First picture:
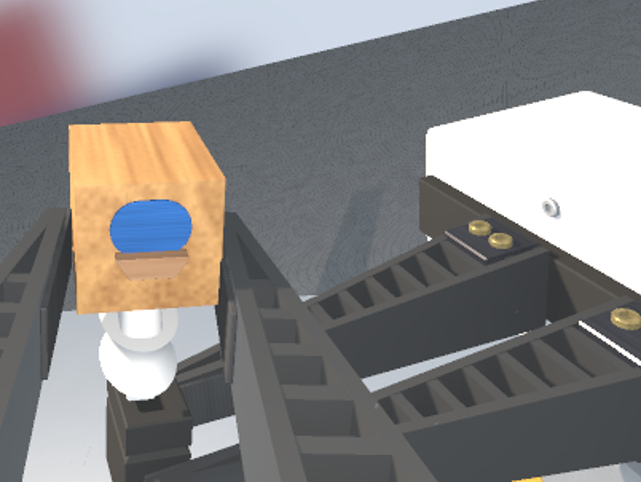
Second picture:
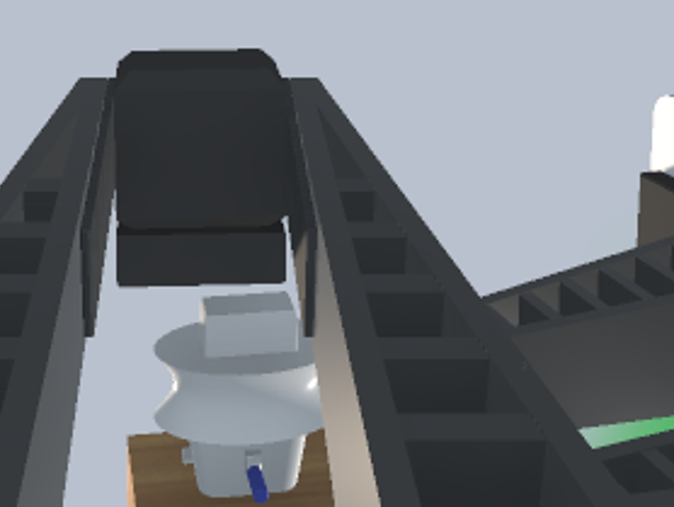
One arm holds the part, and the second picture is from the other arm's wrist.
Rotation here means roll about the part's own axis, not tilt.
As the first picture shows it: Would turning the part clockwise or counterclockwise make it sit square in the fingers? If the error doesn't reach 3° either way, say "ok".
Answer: clockwise
